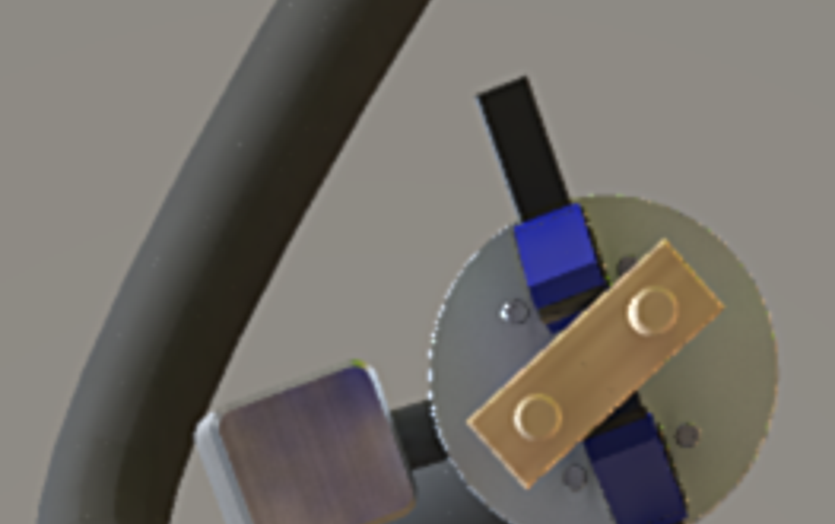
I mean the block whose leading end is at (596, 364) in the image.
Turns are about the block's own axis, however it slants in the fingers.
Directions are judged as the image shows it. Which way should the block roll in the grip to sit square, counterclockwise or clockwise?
clockwise
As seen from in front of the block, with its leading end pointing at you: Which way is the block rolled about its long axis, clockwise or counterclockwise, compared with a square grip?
counterclockwise
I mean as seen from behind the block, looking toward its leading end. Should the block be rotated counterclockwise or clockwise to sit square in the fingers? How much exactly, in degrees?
22° counterclockwise
